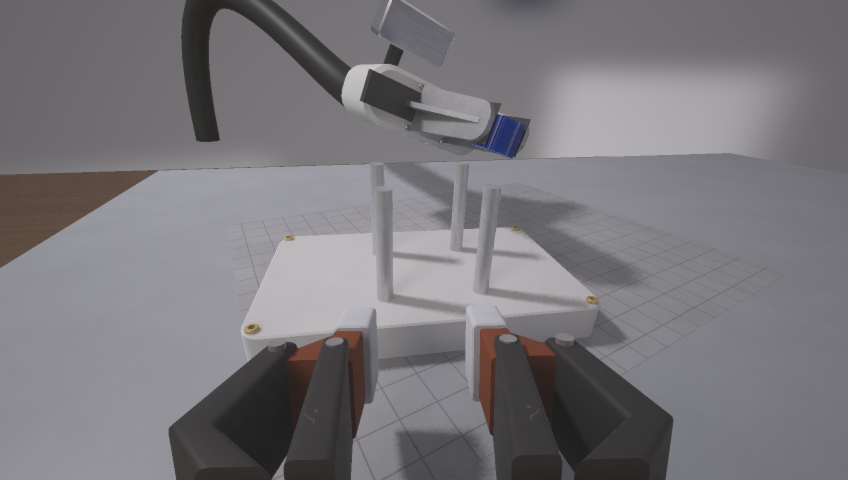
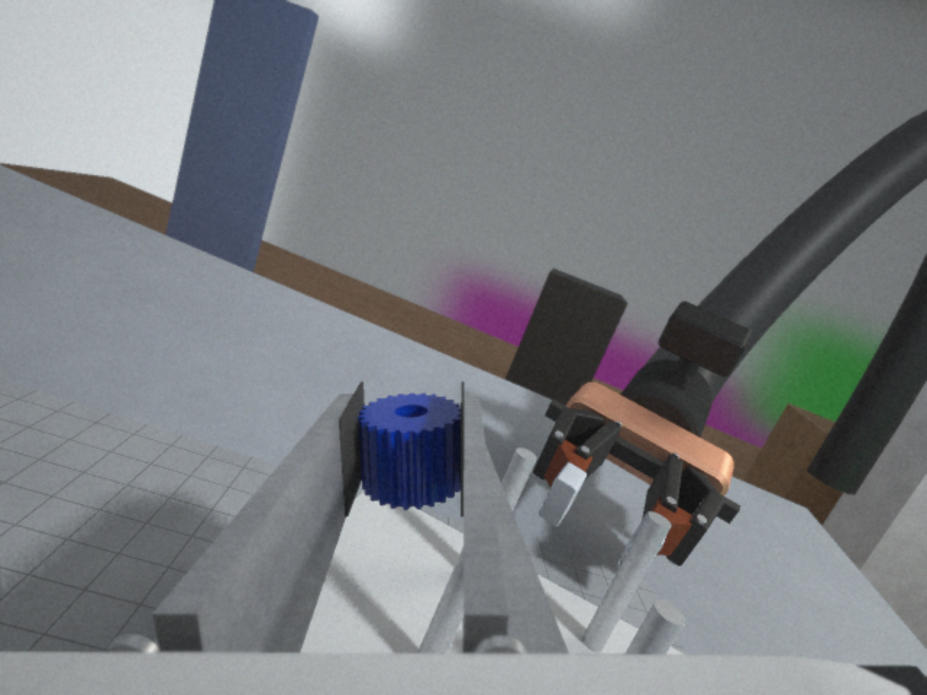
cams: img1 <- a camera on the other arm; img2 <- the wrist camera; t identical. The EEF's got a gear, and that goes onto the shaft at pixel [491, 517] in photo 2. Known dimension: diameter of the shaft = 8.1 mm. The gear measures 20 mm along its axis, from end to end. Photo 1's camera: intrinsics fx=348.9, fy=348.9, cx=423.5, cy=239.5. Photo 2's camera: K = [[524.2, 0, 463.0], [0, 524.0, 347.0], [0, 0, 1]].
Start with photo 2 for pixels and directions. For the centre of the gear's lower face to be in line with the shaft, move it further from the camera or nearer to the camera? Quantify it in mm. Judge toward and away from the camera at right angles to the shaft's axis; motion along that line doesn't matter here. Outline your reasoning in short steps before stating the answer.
Photo 2: lower end at (413, 481), shaft at (491, 517)
Photo 1: lower end at (492, 151), shaft at (462, 163)
Let g be the gap along the axis, d the offset away from photo 2's camera, and s the offset to the right in photo 2
s ≈ -23.0 mm
In photo 2 it looks -0.8 mm out along the axis: 0.86 g + 0.51 d + 0.05 s = -0.8
In photo 1 it looks 7.9 mm out along the axis: 0.98 g - 0.19 d - 0.08 s = 7.9
Solving: g = 4.8 mm, d = -7.3 mm
=> 7.3 mm further
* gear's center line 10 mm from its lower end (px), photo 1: (498, 135)
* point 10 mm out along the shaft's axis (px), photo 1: (463, 145)
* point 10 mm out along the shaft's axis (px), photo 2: (505, 487)
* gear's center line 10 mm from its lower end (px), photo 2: (412, 446)
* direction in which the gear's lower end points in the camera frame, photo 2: [0.00, 0.96, 0.27]
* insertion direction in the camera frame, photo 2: [-0.35, 0.90, 0.26]
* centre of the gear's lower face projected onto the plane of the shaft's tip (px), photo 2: (407, 496)
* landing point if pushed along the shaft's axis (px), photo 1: (491, 159)
